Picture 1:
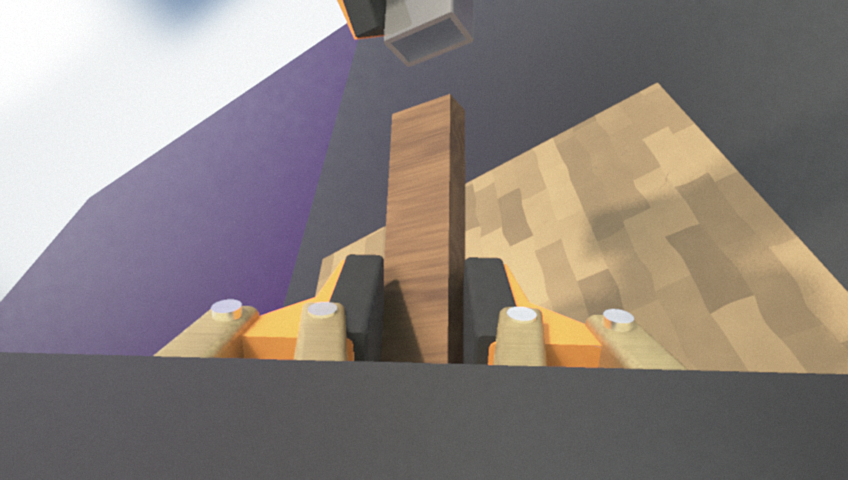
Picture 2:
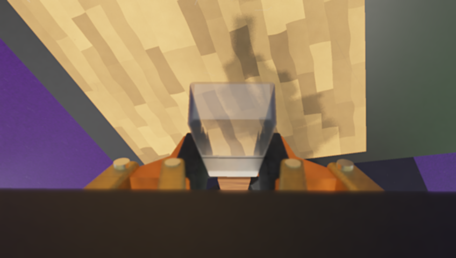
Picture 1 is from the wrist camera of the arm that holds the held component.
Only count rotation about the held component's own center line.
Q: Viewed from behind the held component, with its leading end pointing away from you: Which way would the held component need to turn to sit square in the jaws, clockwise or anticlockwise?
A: clockwise
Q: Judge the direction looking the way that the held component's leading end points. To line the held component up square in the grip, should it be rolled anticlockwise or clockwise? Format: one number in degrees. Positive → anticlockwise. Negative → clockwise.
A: -32
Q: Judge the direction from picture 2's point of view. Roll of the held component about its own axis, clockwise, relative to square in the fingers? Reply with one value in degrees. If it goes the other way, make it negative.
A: 32
